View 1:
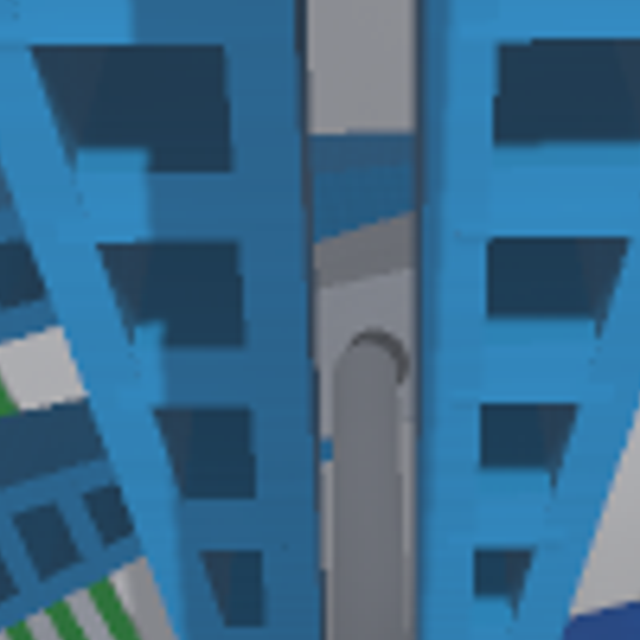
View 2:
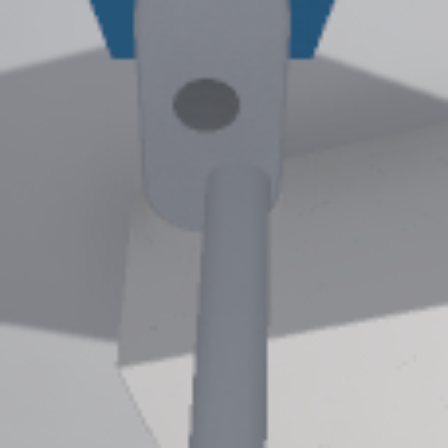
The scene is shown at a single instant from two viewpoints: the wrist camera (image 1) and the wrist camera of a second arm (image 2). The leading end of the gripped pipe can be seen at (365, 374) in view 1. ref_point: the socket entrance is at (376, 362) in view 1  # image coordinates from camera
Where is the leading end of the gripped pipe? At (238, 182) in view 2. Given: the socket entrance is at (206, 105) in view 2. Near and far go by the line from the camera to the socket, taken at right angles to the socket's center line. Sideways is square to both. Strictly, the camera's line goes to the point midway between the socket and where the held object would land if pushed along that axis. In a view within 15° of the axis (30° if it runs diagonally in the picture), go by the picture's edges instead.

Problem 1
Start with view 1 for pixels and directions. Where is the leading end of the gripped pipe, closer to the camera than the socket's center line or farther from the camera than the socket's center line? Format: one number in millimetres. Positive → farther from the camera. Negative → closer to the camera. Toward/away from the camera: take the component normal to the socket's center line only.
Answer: -3.7
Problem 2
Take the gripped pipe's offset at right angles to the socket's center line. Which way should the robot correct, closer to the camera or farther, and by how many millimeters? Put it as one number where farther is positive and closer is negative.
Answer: +3.7 mm
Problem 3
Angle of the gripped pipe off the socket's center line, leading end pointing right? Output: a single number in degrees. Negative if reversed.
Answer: -10.5
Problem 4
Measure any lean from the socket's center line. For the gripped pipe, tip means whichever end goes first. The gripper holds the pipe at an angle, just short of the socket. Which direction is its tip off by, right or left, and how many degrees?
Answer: Left, 10.5 degrees
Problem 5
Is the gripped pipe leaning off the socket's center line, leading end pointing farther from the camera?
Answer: yes
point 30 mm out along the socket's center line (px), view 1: (317, 504)
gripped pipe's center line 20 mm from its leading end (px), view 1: (367, 471)
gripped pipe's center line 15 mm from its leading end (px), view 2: (233, 310)
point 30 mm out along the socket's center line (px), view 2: (205, 315)
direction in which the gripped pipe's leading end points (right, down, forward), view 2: [0.05, -0.78, 0.62]
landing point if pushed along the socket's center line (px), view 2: (236, 119)
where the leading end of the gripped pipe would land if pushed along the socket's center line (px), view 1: (384, 329)
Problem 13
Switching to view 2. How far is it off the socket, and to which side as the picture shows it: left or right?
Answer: 3.2 mm to the right
